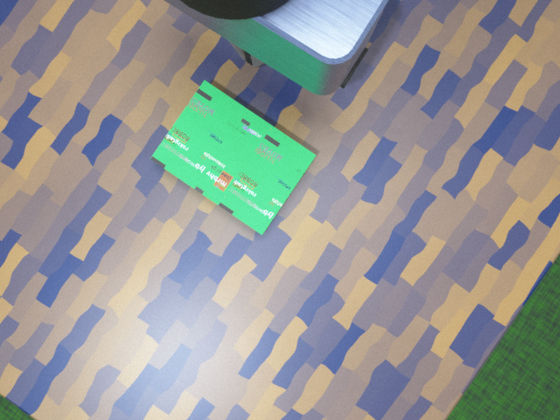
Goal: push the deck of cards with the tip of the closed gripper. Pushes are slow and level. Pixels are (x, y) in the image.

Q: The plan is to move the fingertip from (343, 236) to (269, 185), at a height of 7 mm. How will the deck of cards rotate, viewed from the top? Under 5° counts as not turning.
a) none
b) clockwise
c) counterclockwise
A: a
